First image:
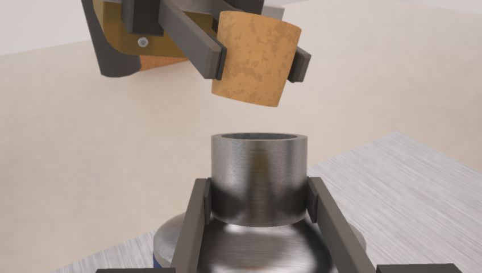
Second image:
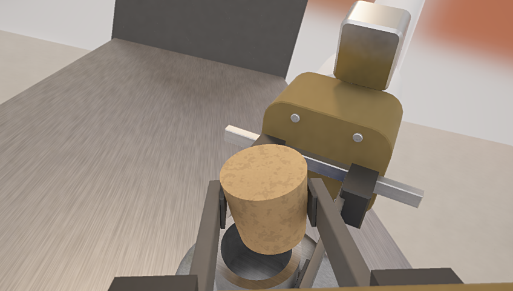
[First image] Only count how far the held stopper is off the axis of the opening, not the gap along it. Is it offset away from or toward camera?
Toward

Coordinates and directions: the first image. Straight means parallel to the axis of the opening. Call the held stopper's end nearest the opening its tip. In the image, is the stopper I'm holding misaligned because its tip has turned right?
No

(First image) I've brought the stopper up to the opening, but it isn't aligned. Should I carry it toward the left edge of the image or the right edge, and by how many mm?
The right edge, 4.9 mm

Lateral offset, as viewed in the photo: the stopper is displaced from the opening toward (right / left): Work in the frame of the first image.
Left

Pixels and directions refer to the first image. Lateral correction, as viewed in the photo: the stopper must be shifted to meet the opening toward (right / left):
Right

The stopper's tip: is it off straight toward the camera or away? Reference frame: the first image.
Away, by 5°.

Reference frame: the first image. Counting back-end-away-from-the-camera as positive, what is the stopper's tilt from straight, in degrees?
-5 degrees

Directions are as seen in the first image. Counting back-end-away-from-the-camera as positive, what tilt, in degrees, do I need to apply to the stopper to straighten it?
5 degrees
